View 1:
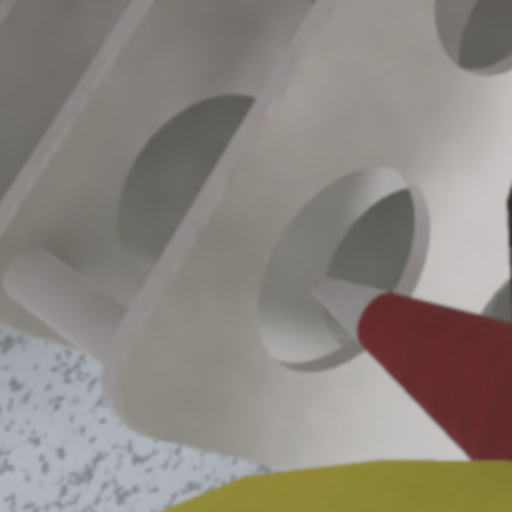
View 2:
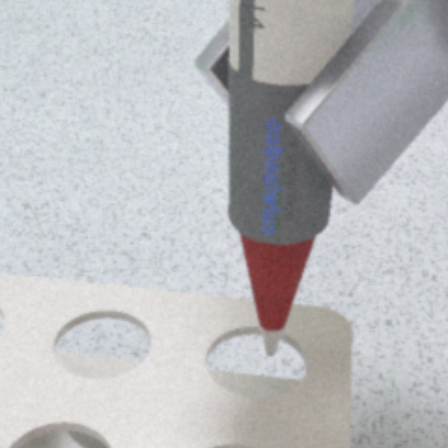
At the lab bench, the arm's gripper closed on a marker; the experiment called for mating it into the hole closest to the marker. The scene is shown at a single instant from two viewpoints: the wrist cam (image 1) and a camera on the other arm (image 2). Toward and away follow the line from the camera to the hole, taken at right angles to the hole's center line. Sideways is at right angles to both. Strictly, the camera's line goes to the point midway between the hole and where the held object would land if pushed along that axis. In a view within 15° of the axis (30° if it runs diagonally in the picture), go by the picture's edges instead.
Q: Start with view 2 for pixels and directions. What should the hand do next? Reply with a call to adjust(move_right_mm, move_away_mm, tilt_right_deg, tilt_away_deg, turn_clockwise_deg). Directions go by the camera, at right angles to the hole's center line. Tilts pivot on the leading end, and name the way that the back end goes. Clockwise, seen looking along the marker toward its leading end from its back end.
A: adjust(-2.8, -2.2, 1, 1, 0)
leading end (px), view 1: [319, 285]
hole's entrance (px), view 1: [348, 269]
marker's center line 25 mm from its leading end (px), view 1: [502, 390]
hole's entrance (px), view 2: [256, 360]
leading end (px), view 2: [270, 353]
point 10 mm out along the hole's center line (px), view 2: [258, 324]
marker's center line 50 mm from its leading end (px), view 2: [283, 138]
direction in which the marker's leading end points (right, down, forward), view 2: [0.03, 0.73, 0.68]
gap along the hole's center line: 0.2 mm
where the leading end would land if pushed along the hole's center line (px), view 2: [270, 354]
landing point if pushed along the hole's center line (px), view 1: [318, 284]
